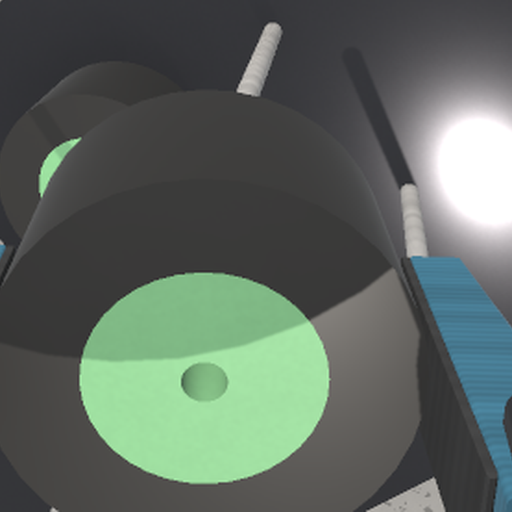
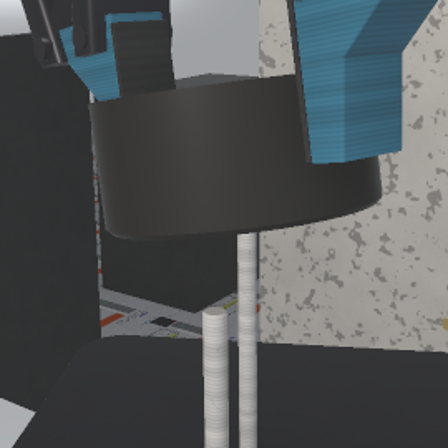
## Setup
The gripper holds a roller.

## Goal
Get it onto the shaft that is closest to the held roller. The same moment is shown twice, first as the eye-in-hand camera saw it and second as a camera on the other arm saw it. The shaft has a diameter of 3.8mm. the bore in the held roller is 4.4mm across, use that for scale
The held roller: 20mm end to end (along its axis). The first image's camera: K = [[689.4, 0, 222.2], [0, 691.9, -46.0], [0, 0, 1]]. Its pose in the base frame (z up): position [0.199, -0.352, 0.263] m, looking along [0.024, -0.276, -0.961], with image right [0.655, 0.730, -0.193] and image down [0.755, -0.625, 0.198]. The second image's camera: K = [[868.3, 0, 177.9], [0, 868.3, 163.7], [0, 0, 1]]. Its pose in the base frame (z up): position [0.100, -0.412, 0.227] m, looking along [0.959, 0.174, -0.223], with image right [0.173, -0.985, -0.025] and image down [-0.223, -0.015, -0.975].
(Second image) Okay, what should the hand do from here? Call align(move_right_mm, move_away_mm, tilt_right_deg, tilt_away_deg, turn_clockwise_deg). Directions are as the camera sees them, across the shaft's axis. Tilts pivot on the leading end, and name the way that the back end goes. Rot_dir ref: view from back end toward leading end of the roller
align(-4.5, -4.5, 7, -9, 0)
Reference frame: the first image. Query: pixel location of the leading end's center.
x=208, y=248
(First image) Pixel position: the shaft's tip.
x=226, y=147
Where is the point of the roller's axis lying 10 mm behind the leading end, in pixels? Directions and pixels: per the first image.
x=206, y=307
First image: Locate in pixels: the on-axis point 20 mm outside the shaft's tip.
x=192, y=230
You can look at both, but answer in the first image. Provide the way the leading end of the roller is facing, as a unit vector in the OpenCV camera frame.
[0.00, -0.22, 0.98]
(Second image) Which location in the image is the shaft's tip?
x=214, y=311
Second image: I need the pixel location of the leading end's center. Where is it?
x=243, y=214
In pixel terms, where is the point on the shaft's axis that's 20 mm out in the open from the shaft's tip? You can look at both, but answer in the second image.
x=212, y=183
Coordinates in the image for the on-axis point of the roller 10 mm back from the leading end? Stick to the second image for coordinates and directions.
x=234, y=149
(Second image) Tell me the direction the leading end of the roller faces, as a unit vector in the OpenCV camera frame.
[0.13, 0.99, 0.06]
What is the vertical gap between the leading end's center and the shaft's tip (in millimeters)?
13.9
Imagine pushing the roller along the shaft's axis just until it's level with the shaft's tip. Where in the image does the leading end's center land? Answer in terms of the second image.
x=243, y=299
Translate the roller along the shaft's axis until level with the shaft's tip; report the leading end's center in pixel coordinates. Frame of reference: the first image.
x=229, y=188
